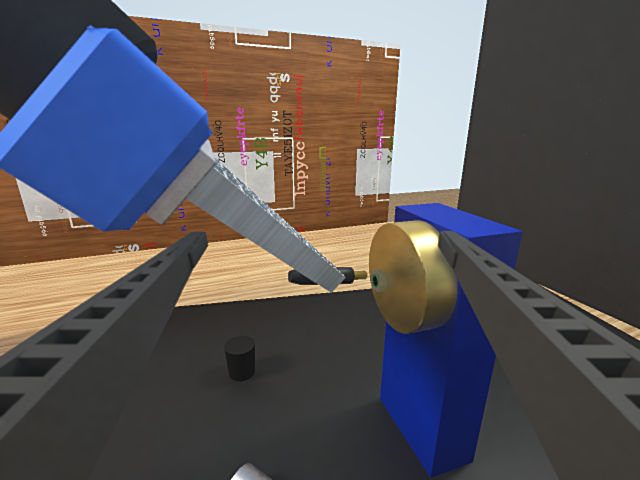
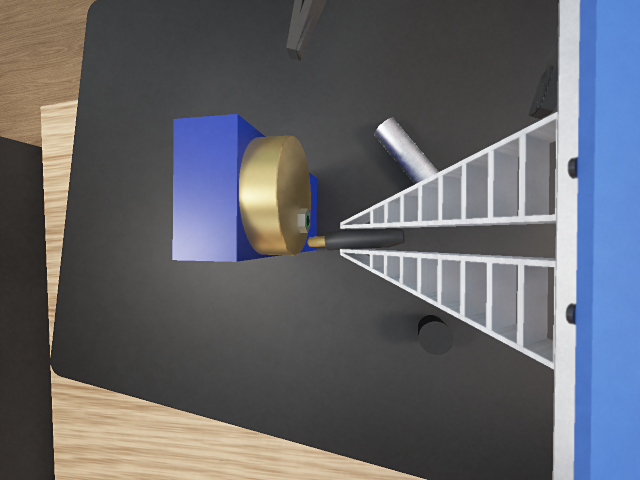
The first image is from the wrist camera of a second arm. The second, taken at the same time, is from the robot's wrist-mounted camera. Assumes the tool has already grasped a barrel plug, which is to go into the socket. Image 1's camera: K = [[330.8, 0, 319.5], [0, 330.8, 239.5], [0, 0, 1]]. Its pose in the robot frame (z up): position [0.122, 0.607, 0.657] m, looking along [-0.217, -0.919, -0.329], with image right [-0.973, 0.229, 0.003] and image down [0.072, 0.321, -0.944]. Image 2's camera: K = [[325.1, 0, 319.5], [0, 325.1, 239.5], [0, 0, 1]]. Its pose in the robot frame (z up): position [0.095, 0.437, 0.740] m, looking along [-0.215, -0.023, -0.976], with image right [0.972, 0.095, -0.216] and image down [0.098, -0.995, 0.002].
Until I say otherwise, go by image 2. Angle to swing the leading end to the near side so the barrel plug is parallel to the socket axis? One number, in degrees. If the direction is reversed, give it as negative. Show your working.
If it were straight, the barrel plug would be seen about 76° from end-on
It's seen about 67° from end-on
Its rear end leans 76 - 67 = 9° to the near side, so its leading end points to the far side
Final answer: 9

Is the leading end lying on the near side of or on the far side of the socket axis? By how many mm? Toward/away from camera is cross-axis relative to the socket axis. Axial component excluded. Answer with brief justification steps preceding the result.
Image 2: leading end at (309, 242), socket at (307, 220)
Image 1: leading end at (366, 275), socket at (375, 281)
Let g be the gap along the axis, d the offset away from image 2's camera, and s the offset downward in image 2
s ≈ 11.6 mm
In image 2 it looks 0.6 mm out along the axis: 0.97 g + 0.25 d - 0.01 s = 0.6
In image 1 it looks -4.6 mm across the axis (down is positive): 0.89 d - 0.47 s = -4.6
Solving: g = 0.5 mm, d = 1.0 mm
Final answer: far side, 1.0 mm

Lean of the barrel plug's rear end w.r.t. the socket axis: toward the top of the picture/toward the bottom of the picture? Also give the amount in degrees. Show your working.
Leading end at (309, 242)
50 mm back along its center line: (403, 236)
If it were straight, that would be at (404, 243)
The difference has a component of 7.6 px toward the top of the picture
At about 2.01 px/mm, that's 7.6 / 2.01 = 3.8 mm
Its rear end leans asin(3.8 / 50) = 4° that way, so its leading end points toward the bottom of the picture
Final answer: up, 4°
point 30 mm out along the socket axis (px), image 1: (327, 288)
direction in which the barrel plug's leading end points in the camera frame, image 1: [0.91, 0.03, 0.41]
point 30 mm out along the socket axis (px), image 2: (363, 220)
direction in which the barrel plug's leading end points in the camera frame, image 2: [-0.93, 0.06, 0.37]
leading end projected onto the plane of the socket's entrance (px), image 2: (308, 242)
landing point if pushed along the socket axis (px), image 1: (366, 275)
